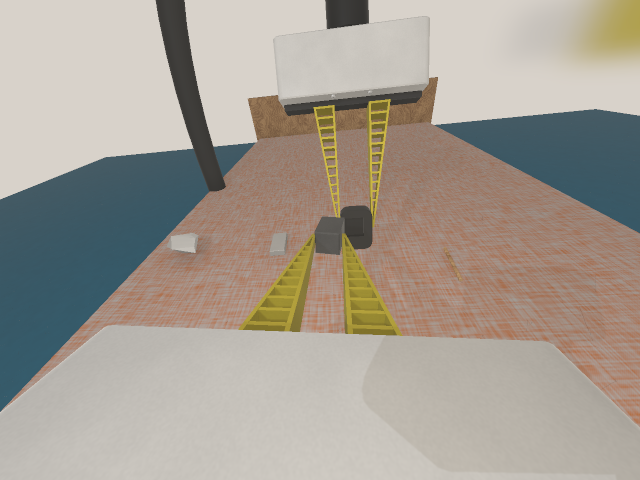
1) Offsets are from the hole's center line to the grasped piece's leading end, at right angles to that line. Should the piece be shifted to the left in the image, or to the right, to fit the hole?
It should be shifted to the right.
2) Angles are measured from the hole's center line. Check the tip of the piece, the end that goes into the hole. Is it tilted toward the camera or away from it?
Toward the camera
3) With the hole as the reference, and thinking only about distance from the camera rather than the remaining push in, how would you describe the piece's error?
Closer to the camera than the target
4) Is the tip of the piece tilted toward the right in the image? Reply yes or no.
yes
